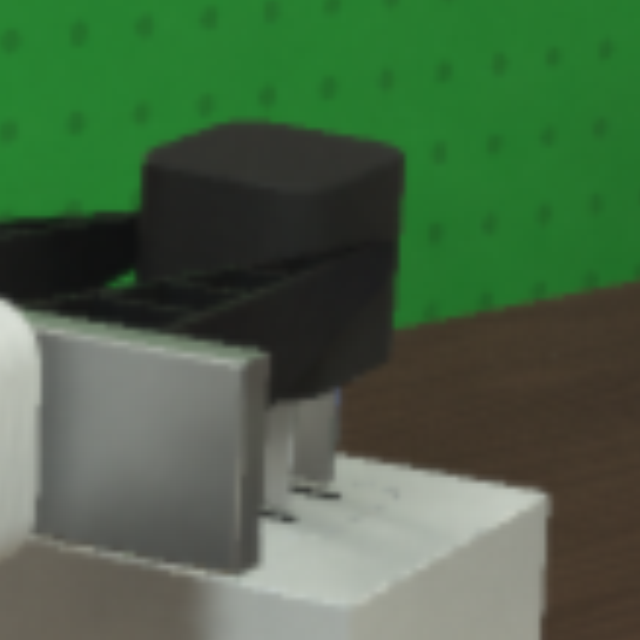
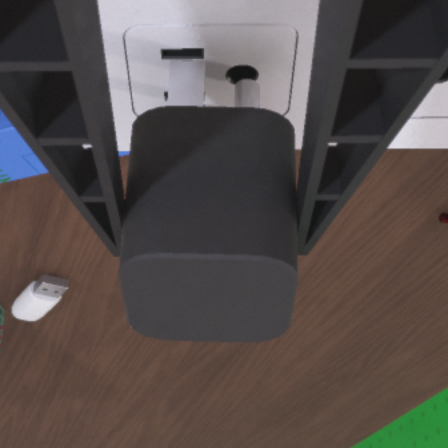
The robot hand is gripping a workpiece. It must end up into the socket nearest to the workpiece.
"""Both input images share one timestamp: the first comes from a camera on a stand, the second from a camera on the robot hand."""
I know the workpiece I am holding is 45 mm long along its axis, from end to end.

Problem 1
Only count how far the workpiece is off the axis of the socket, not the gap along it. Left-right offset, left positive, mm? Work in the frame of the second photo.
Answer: -1 mm
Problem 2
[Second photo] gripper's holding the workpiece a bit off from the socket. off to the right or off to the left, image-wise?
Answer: to the right
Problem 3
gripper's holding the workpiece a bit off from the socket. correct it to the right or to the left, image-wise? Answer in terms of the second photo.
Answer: to the left
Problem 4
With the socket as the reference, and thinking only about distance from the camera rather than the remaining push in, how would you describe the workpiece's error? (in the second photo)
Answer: Further from the camera than the target
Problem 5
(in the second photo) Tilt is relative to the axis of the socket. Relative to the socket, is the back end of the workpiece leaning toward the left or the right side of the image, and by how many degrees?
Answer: Toward the left side, 2 degrees
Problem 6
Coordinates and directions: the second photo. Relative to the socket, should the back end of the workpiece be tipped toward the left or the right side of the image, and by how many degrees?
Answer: Toward the right side, 2 degrees
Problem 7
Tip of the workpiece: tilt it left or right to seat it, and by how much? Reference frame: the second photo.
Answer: Left by 2°
